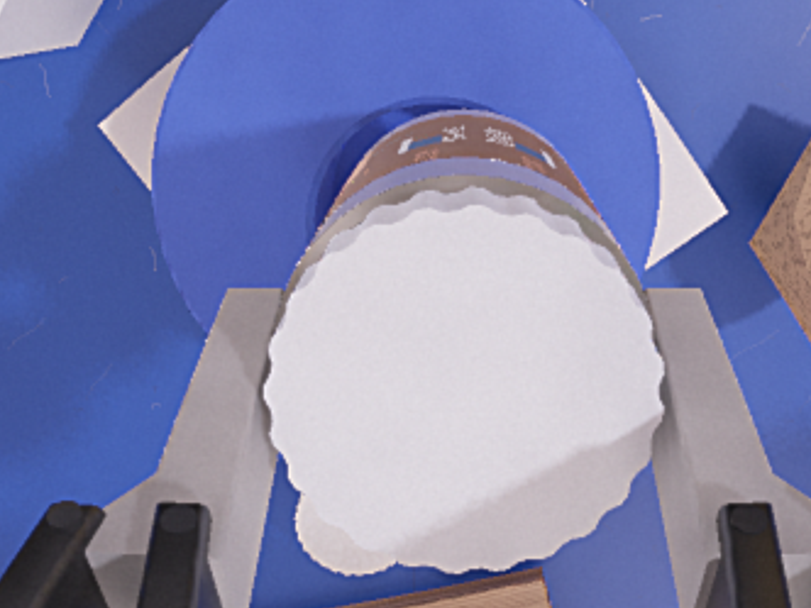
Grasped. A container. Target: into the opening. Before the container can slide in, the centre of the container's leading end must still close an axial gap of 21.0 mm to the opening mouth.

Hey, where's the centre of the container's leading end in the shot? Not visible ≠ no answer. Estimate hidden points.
(463, 232)
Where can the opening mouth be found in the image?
(435, 226)
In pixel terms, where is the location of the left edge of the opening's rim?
(313, 227)
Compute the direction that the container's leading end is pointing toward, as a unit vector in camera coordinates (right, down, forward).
[0.00, -0.35, 0.94]
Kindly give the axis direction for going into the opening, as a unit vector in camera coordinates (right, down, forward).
[0.00, -0.35, 0.94]
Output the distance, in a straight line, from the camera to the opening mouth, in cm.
24.8 cm
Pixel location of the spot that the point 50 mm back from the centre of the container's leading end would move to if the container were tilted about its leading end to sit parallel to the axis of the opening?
(463, 297)
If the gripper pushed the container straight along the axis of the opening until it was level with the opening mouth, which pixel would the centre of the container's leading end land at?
(463, 213)
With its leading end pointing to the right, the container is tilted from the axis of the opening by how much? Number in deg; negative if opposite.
0
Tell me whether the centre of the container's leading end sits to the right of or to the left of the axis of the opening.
right
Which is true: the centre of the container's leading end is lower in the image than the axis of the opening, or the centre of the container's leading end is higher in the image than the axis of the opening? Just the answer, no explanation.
higher
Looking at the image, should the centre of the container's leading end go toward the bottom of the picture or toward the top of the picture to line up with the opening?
down
